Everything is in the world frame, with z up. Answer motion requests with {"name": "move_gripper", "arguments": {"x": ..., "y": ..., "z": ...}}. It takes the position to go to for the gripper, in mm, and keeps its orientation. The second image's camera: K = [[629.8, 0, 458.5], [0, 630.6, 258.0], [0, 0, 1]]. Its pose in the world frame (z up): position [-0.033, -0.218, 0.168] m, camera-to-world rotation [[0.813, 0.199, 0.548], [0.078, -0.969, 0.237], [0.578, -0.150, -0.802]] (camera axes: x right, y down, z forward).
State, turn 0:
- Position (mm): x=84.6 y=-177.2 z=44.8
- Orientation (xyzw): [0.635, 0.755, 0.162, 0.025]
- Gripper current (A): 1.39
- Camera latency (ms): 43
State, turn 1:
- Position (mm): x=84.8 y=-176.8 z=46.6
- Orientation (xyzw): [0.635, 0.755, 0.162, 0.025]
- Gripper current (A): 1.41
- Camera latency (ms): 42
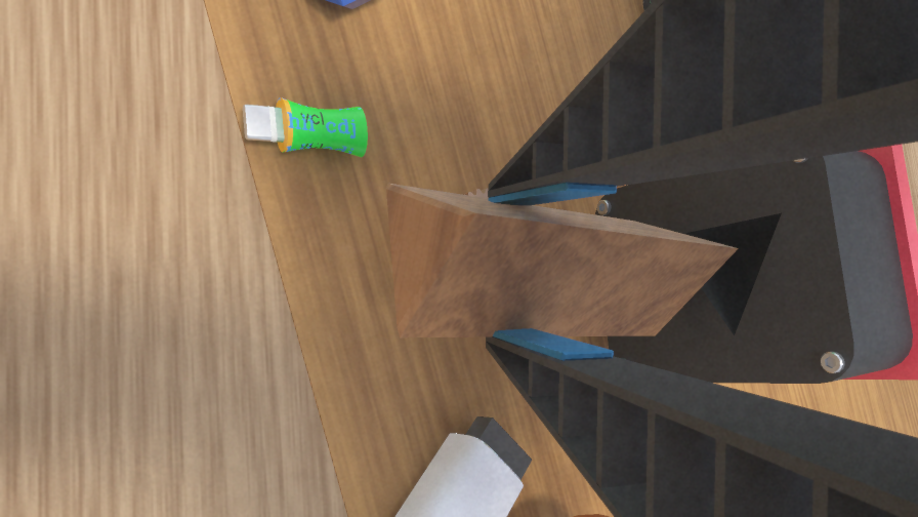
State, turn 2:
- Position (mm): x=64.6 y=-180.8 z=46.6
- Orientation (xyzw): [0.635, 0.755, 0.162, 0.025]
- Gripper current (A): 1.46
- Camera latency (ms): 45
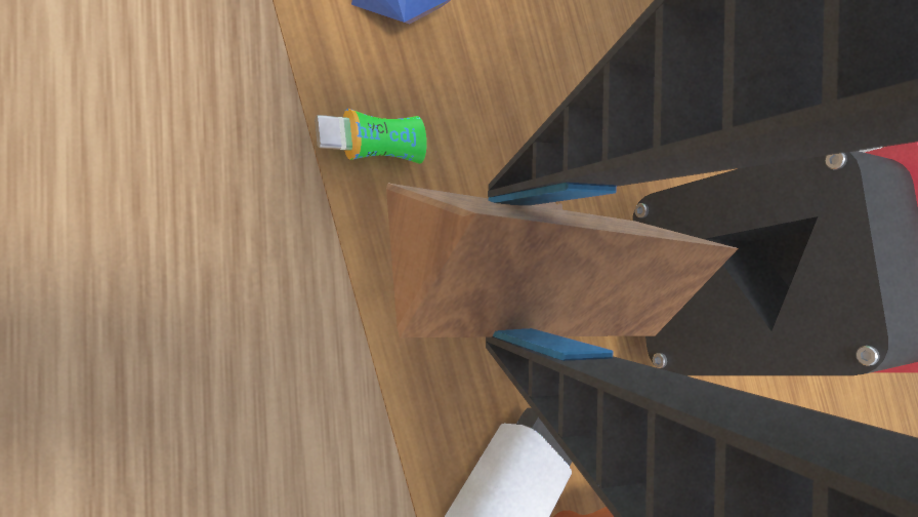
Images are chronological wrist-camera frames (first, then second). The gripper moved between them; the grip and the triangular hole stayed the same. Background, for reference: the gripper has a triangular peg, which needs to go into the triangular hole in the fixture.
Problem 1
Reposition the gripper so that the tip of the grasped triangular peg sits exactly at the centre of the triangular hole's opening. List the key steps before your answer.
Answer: Now at x=64.6 y=-180.8 z=46.6
Move by x=29.3 y=6.3 z=10.1
x: 64.6 + 29.3 = 93.9
y: -180.8 + 6.3 = -174.5
z: 46.6 + 10.1 = 56.7
Answer: {"name": "move_gripper", "arguments": {"x": 93.9, "y": -174.5, "z": 56.7}}

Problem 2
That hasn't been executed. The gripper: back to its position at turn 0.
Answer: {"name": "move_gripper", "arguments": {"x": 84.6, "y": -177.2, "z": 44.8}}

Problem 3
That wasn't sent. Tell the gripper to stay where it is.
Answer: {"name": "move_gripper", "arguments": {"x": 64.6, "y": -180.8, "z": 46.6}}
